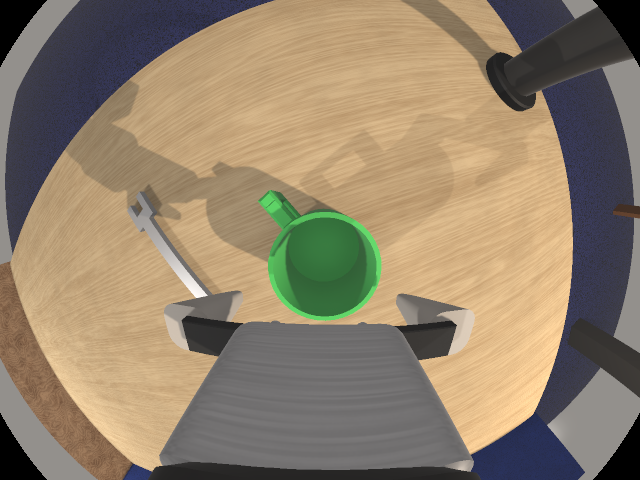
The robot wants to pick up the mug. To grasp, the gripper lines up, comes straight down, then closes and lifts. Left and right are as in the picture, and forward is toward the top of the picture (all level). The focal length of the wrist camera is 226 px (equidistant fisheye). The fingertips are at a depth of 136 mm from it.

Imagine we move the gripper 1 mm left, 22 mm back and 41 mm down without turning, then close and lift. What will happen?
It slips out as the fingers close.
